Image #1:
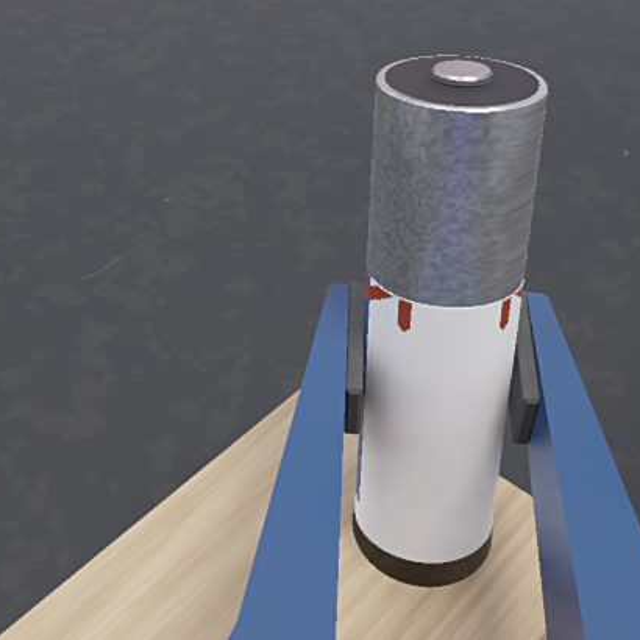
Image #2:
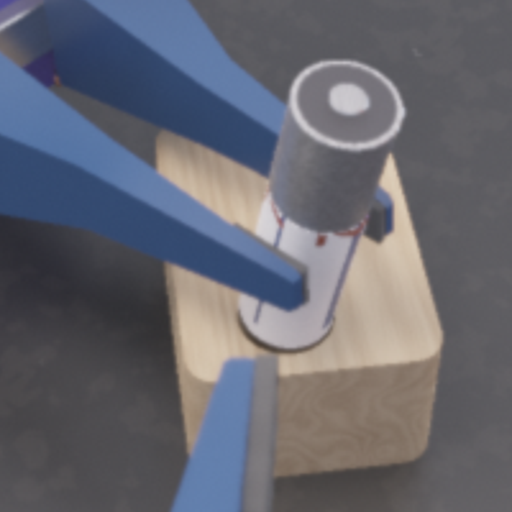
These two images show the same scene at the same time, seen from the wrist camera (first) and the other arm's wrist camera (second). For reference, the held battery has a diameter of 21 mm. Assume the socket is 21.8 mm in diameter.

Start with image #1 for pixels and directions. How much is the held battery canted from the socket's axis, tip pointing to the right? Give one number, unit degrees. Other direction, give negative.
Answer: 1.8
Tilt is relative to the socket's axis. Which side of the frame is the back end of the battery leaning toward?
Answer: Left
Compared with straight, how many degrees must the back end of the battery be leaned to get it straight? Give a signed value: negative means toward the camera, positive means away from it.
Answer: -10.9°
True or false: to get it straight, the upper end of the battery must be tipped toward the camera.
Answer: True
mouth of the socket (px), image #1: (421, 525)
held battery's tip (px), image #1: (422, 513)
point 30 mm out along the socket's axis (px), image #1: (439, 392)
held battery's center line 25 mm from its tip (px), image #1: (434, 380)
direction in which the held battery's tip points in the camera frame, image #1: [-0.01, 0.90, 0.45]
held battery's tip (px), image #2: (286, 307)
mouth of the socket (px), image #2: (285, 316)
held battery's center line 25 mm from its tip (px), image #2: (305, 243)
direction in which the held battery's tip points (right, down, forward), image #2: [-0.13, 0.56, 0.82]
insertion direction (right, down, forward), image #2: [0.01, 0.67, 0.75]
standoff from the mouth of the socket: 2.8 mm
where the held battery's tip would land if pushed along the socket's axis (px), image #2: (286, 316)
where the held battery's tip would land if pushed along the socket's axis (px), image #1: (421, 525)
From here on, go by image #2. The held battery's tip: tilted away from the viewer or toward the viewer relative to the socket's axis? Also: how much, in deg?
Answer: away, 7.2 deg
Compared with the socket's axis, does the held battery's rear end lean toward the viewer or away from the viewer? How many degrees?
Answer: toward, 7.2 deg
